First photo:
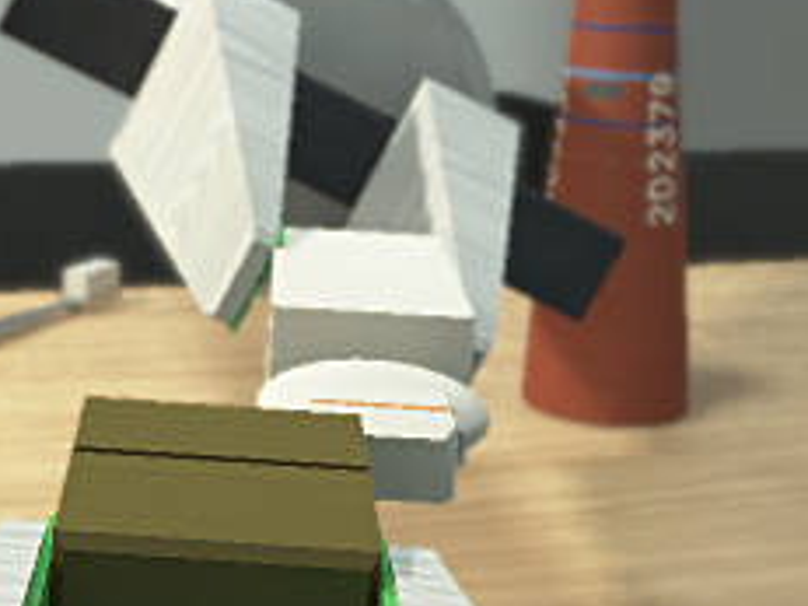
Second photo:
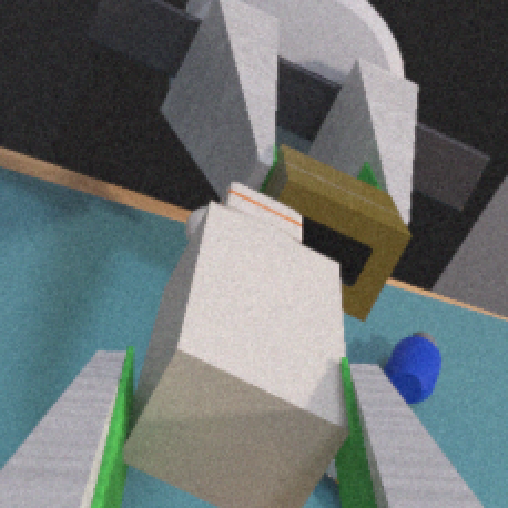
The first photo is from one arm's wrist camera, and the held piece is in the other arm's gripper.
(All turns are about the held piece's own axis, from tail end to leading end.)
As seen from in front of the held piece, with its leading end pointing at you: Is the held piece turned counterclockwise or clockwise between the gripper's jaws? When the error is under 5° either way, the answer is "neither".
counterclockwise

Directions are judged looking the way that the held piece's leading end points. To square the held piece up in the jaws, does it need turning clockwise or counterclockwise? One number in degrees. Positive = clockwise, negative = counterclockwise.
-24.0

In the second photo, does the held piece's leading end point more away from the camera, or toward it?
away

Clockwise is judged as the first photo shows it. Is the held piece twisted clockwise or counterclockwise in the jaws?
counterclockwise
